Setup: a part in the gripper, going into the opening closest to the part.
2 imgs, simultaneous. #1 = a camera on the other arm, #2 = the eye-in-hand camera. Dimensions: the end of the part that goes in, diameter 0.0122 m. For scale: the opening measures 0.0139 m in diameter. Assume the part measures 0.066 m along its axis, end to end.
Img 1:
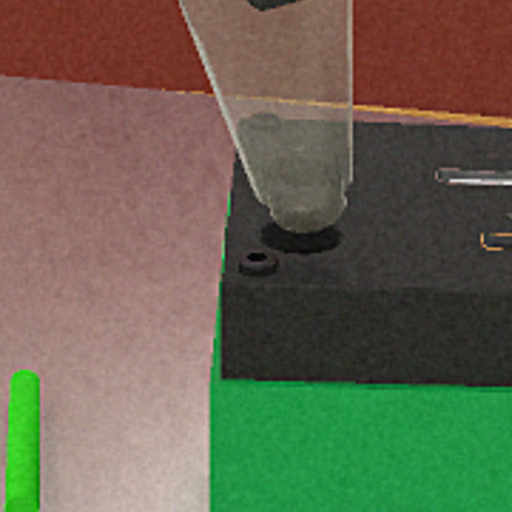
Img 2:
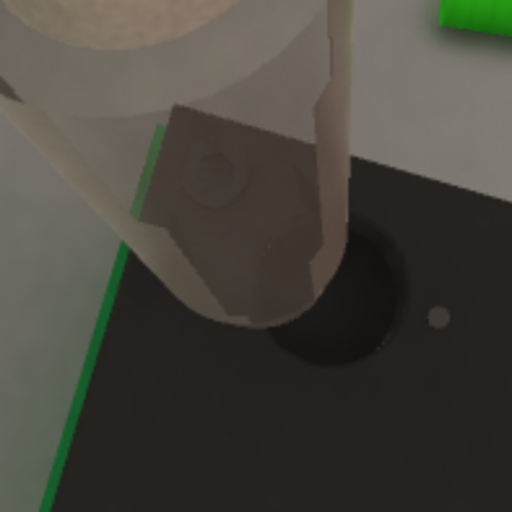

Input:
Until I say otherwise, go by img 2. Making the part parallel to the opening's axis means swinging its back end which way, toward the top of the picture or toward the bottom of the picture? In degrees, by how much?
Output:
down, 15 deg

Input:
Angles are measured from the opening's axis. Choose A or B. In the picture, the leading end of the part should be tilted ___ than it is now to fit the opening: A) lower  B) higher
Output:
B

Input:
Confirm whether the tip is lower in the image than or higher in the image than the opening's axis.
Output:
higher

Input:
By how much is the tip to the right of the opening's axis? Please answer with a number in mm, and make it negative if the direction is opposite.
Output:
-7.0

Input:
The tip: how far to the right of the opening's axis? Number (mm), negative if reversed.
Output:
-7.0

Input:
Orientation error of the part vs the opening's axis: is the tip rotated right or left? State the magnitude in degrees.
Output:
right, 13 deg
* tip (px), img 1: (308, 208)
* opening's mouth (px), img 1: (300, 235)
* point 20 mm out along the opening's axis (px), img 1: (304, 124)
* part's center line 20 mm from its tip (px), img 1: (289, 111)
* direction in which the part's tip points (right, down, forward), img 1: [0.12, 0.70, 0.71]
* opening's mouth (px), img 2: (332, 287)
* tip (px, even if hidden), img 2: (262, 264)
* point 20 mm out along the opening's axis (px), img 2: (361, 252)
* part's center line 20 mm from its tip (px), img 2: (222, 158)
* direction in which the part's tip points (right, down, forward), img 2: [0.09, 0.47, 0.88]
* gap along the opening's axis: 8.0 mm
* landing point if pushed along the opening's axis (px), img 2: (255, 277)
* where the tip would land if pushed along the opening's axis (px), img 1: (306, 253)
